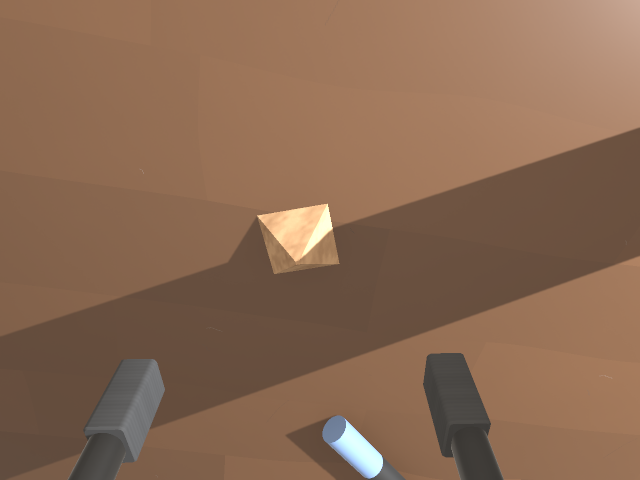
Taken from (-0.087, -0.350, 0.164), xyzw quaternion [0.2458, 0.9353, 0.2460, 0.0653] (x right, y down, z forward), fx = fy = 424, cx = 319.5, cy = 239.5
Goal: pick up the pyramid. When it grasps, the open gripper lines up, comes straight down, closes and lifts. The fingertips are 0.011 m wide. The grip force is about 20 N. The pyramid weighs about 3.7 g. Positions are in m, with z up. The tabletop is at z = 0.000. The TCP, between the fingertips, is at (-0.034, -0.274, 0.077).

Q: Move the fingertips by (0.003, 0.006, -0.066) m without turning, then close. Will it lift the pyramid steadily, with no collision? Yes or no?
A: No

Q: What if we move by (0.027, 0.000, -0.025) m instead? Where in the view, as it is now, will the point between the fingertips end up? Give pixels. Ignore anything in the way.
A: (230, 345)

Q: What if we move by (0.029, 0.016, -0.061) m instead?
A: (262, 312)

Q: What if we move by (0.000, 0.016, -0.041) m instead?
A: (320, 317)

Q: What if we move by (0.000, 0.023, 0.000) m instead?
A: (331, 419)

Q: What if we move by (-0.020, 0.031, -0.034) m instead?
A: (386, 336)

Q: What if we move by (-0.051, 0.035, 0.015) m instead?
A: (526, 433)

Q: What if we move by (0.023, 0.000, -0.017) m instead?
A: (235, 358)

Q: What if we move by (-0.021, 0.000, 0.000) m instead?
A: (359, 344)
